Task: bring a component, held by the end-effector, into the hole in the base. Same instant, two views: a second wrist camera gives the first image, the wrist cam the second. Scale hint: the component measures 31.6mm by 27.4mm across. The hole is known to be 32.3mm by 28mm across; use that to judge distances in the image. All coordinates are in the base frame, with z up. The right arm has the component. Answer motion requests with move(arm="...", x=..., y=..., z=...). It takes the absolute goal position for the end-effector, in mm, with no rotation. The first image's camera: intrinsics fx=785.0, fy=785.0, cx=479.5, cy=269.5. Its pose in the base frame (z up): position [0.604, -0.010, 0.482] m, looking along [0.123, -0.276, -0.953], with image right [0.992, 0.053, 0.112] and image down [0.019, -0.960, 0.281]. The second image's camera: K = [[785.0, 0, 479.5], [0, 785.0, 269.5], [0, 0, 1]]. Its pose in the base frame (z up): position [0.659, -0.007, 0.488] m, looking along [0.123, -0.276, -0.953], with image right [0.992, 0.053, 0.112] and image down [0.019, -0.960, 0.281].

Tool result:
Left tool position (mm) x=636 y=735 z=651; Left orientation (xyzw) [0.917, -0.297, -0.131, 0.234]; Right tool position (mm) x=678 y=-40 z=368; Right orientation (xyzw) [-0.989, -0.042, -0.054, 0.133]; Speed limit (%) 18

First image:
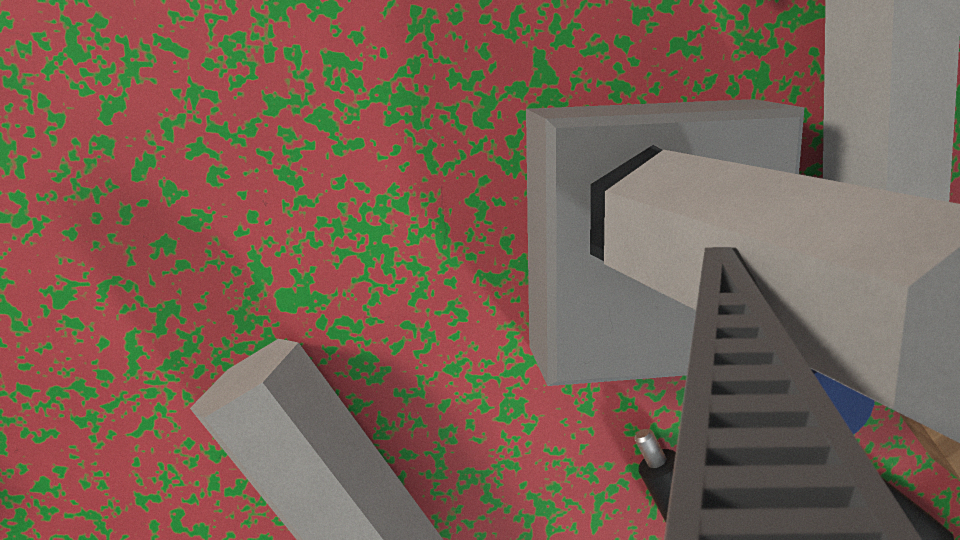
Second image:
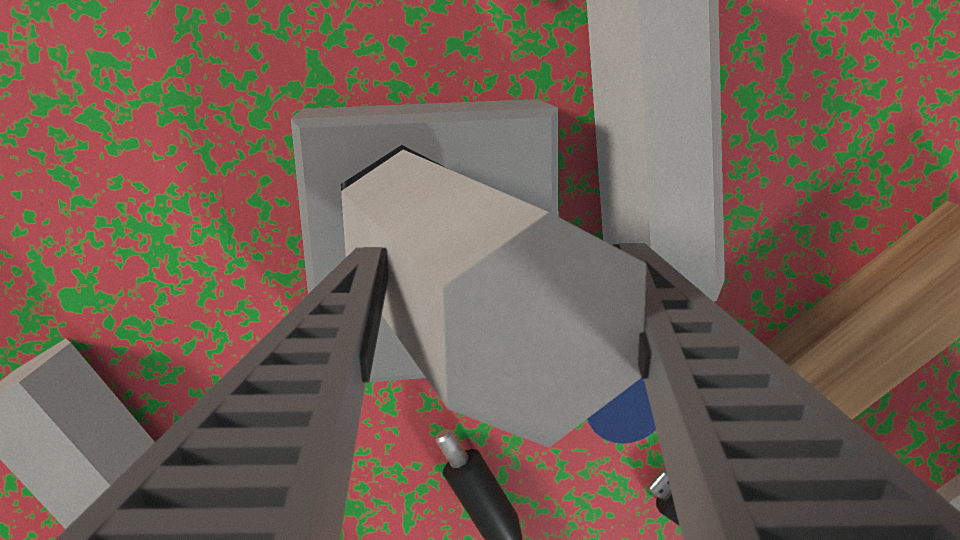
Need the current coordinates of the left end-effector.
x=636 y=735 z=651
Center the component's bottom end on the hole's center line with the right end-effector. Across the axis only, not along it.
move(arm="right", x=678, y=-40, z=368)
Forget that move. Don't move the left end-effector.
move(arm="left", x=636, y=735, z=651)
